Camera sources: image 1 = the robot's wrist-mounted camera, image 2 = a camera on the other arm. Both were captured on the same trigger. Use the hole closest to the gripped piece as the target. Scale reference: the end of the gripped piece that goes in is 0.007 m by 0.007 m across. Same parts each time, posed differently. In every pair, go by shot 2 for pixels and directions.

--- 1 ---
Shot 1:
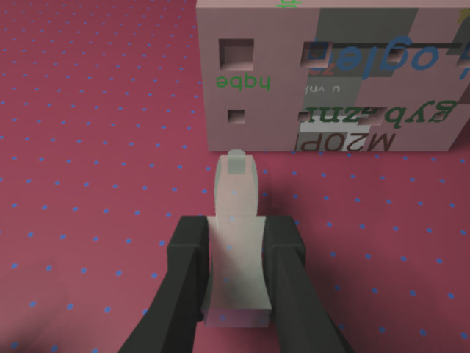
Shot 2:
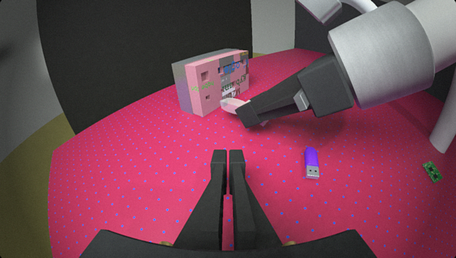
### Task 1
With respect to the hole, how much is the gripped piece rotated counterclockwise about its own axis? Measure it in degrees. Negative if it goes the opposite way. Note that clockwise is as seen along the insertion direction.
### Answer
0.0
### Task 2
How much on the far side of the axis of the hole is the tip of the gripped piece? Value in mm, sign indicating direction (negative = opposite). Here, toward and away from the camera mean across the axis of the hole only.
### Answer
0
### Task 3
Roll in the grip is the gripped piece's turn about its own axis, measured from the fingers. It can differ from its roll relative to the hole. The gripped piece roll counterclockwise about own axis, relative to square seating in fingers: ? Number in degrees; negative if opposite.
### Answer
0.0

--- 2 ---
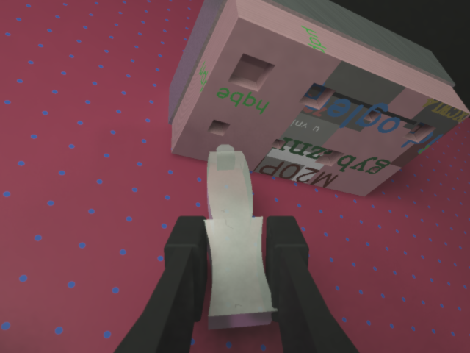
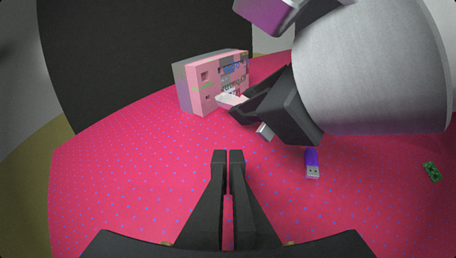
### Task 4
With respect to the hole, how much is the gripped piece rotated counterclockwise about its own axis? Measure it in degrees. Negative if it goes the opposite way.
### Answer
+22.3
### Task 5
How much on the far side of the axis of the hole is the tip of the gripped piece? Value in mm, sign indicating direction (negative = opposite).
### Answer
-3
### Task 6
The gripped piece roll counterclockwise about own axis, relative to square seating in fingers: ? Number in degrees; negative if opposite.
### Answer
-3.7

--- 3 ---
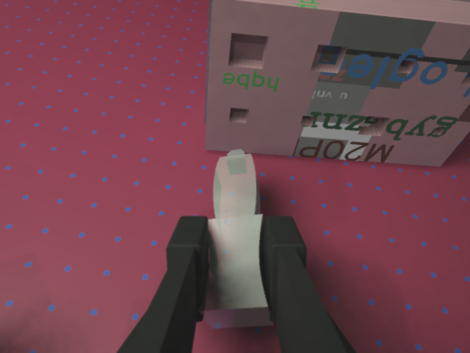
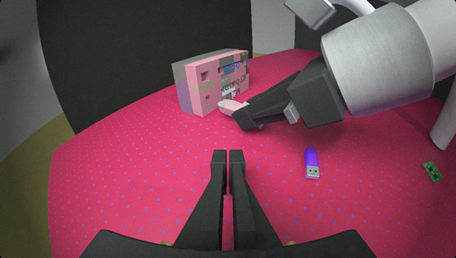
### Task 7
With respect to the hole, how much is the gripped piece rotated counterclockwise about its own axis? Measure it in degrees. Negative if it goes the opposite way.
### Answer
+16.0
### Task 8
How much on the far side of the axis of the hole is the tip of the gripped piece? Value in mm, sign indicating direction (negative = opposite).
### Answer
+2
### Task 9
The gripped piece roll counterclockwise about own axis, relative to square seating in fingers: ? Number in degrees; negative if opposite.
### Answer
+10.0
